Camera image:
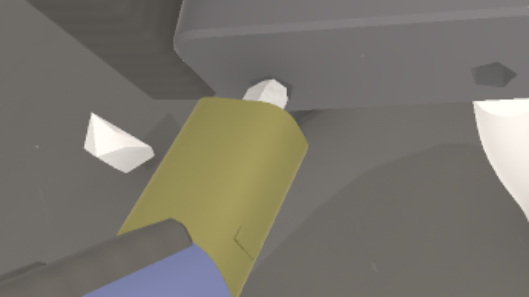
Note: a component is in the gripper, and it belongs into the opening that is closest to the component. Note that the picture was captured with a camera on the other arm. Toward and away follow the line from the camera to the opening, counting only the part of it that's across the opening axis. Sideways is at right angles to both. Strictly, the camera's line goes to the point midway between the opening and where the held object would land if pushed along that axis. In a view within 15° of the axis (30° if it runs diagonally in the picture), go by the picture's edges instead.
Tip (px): x=274, y=87
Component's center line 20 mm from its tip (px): x=205, y=217
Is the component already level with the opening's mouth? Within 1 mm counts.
Yes
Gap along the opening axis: 0.5 mm
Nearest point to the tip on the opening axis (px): x=273, y=91
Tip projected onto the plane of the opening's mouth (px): x=275, y=83
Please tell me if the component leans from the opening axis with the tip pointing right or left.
Right
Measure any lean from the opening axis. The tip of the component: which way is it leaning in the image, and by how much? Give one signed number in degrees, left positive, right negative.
-14°
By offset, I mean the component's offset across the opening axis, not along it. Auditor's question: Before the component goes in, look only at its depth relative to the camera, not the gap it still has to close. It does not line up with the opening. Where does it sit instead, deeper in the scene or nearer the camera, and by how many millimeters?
Nearer the camera, 1.2 mm
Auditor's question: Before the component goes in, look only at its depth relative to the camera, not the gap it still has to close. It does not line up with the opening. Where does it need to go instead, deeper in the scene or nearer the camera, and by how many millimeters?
Deeper in the scene, 1.2 mm
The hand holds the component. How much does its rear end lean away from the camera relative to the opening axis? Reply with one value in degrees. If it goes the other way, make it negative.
-6
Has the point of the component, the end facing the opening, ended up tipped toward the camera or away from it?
Away from it
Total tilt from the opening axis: 16°
